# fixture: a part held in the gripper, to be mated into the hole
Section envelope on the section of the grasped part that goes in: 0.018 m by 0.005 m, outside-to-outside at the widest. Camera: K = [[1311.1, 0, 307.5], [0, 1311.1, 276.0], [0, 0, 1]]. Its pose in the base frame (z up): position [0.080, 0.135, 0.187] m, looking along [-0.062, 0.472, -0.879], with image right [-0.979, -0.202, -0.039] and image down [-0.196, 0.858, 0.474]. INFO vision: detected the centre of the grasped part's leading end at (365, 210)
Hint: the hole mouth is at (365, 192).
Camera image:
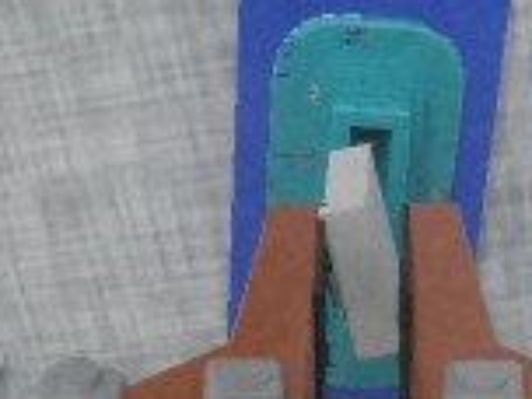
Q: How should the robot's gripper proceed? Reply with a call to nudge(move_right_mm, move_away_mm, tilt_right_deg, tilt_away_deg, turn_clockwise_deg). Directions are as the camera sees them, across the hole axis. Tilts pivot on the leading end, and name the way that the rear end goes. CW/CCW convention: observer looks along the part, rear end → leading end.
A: nudge(0.0, 0.0, 1, 0, 18)
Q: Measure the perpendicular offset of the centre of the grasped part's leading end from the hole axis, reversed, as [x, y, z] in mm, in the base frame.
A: [0.0, 0.0, 0.0]
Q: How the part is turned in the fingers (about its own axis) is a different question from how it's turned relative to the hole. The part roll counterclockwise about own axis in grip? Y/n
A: Yes
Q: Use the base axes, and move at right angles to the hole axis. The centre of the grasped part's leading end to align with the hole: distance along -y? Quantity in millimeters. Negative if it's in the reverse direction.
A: 0
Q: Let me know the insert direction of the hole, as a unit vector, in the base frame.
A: [0.00, 0.00, -1.00]
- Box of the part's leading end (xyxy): [330, 142, 399, 273]
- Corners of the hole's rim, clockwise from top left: (350, 126), (392, 129), (380, 255), (340, 252)
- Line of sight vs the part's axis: 25 degrees
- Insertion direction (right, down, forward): [0.04, -0.47, 0.88]
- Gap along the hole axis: 5 mm
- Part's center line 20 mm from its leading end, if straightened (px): (365, 284)
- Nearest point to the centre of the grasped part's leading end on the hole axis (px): (365, 210)
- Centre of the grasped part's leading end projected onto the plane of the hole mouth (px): (365, 192)
